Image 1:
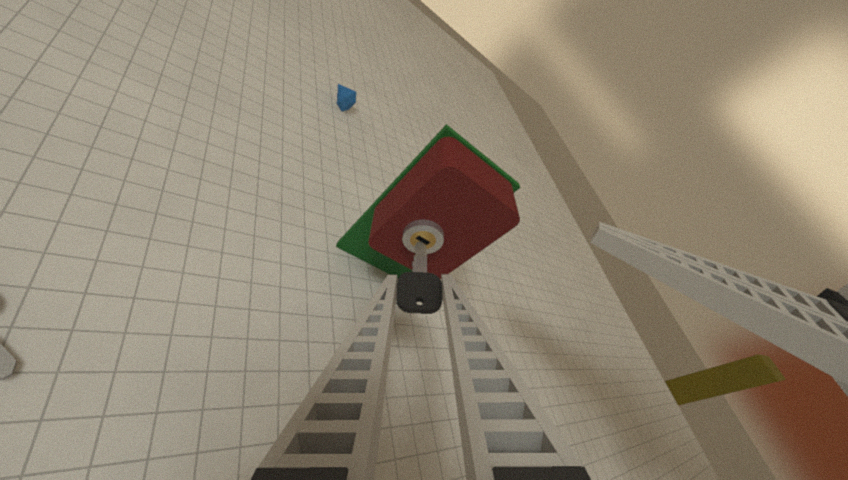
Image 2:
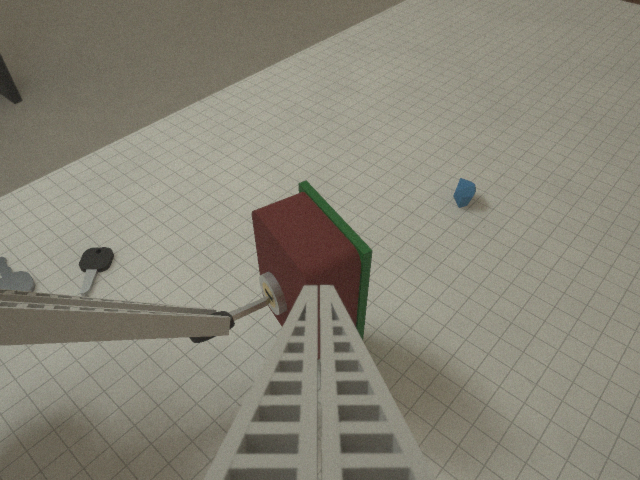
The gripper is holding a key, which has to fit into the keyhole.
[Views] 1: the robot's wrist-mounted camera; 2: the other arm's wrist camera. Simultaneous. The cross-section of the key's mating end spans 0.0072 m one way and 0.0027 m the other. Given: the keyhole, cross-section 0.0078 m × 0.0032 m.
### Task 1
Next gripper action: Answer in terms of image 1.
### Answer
Tilt the key's tail end 2° to the left, pivoting on its tip. Roll it 34° clockwise, as seen from its tail end. Shift the key 1.9 mm to the right and 2.4 mm toward the viewer. Then slide it straight in.
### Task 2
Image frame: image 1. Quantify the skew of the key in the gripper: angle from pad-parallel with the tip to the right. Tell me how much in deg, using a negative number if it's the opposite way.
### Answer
0
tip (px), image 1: (419, 243)
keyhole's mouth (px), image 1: (422, 240)
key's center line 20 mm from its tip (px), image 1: (419, 273)
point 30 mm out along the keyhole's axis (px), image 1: (421, 288)
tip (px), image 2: (268, 299)
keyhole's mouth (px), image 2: (268, 295)
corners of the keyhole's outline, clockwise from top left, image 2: (265, 287), (272, 298), (272, 302), (265, 291)
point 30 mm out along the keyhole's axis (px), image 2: (210, 321)
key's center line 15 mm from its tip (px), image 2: (240, 312)
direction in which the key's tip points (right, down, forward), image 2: [0.84, -0.36, 0.39]
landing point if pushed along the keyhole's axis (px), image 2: (269, 298)
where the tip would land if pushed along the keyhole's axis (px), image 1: (419, 243)
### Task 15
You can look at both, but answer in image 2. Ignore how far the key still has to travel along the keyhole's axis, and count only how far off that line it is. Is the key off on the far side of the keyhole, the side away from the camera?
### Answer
Yes
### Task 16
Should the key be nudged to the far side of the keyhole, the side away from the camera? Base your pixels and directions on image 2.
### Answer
No
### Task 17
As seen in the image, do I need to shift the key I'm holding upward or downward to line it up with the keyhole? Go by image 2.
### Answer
upward
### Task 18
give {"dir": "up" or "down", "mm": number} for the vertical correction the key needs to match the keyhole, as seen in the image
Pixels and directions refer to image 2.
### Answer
{"dir": "up", "mm": 1.8}
